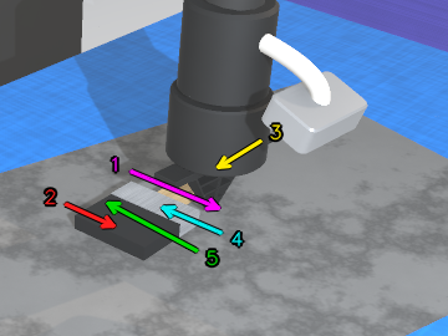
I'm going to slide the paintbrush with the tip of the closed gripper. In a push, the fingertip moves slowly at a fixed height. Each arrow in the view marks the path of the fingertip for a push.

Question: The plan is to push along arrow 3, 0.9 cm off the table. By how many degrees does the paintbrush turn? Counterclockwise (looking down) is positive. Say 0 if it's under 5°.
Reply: 0

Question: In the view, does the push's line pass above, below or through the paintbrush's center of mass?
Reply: Through it

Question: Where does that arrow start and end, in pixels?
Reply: From (260, 141) to (218, 167)
